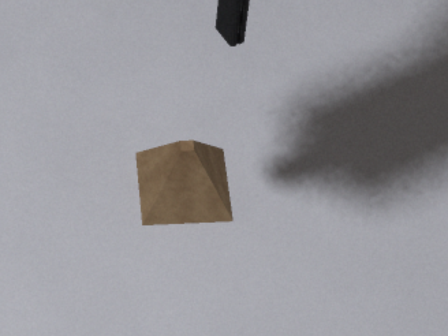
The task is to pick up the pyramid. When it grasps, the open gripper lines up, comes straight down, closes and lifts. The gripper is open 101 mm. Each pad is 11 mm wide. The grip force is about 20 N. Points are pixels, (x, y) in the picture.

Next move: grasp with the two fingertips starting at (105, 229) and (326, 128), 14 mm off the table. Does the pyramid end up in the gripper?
No.
